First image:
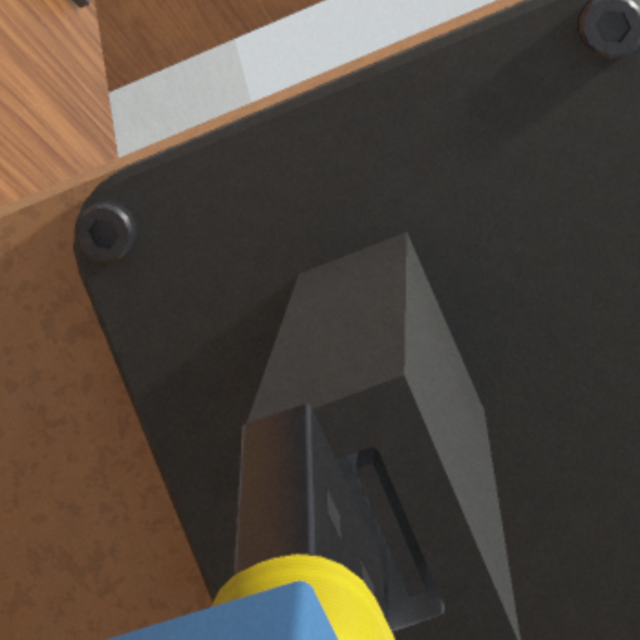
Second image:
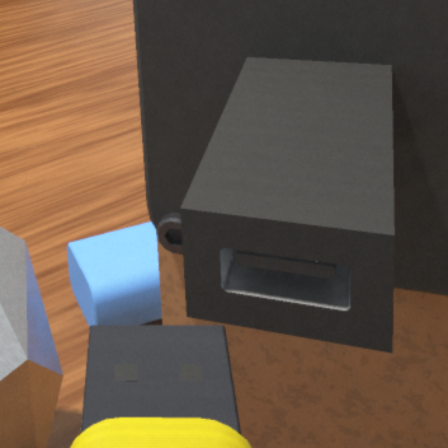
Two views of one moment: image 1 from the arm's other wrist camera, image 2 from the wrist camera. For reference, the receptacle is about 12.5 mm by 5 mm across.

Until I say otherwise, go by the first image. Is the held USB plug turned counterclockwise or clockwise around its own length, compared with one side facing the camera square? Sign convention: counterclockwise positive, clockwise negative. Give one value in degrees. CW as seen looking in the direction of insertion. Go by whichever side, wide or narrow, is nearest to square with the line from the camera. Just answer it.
21
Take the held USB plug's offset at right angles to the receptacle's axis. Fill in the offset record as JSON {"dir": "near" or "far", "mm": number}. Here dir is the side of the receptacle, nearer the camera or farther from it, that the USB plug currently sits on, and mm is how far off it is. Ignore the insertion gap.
{"dir": "near", "mm": 8.4}
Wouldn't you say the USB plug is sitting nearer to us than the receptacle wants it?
Yes
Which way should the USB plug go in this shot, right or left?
It should go right.
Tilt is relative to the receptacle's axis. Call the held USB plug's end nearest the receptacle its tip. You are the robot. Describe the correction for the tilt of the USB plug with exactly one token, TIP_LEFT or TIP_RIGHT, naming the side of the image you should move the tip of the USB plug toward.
TIP_RIGHT
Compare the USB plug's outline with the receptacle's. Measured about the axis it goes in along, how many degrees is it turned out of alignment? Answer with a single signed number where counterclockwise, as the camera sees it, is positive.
-2 degrees
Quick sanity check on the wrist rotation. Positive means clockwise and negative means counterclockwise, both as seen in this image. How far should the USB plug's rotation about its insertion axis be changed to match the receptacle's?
-2°
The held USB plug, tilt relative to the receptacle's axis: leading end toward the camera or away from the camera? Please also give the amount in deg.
Toward, 15 degrees
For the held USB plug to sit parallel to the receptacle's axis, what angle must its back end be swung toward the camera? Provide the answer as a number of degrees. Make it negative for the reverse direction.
15
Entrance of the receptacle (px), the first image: (379, 539)
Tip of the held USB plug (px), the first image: (312, 488)
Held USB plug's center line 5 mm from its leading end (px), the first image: (314, 552)
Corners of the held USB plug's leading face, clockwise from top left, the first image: (240, 422), (309, 399), (381, 553), (315, 574)
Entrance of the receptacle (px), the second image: (283, 278)
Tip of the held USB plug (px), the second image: (157, 344)
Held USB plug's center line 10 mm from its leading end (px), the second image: (160, 439)
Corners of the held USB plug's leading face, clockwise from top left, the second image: (89, 323), (224, 322), (225, 365), (91, 365)
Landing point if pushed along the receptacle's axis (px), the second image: (188, 263)
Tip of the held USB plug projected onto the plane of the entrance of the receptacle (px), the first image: (326, 411)
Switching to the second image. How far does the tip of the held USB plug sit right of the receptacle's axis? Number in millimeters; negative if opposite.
-9.3
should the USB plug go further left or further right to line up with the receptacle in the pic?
further right
